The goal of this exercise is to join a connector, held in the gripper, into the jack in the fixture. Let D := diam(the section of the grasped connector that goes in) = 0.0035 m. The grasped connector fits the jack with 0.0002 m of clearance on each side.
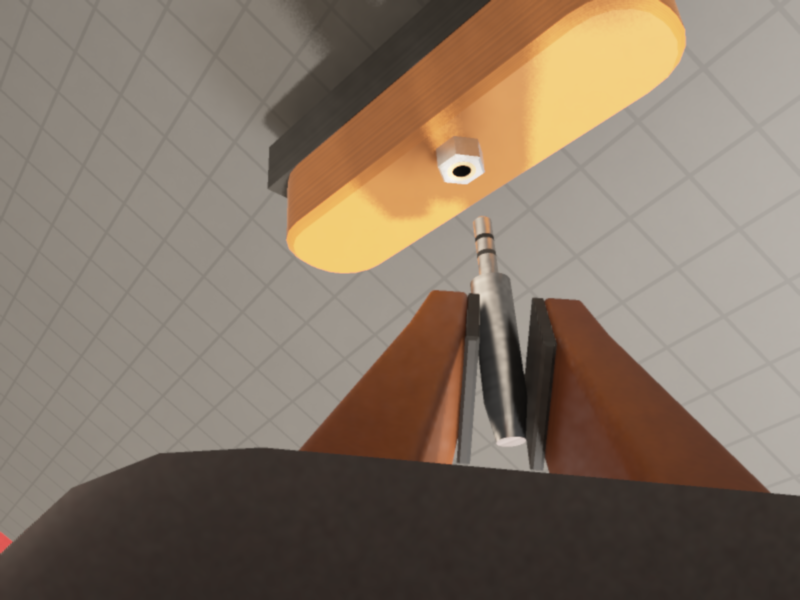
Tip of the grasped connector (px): (481, 219)
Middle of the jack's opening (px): (461, 171)
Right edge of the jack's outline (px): (471, 169)
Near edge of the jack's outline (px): (460, 165)
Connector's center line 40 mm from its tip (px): (508, 418)
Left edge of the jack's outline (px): (452, 172)
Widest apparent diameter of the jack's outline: 20 px
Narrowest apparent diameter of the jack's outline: 12 px
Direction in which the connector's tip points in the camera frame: [-0.05, -0.87, 0.49]
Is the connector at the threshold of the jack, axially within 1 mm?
No
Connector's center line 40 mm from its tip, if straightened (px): (508, 418)
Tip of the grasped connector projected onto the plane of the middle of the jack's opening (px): (475, 170)
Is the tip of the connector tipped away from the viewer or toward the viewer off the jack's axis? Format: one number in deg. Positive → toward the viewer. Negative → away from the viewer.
0
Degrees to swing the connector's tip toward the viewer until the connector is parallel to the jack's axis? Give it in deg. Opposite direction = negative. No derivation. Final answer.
0
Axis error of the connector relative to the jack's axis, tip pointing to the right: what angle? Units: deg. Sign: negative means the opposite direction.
0
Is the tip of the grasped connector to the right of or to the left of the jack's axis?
Right
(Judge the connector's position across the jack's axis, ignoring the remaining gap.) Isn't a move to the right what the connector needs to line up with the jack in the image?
No
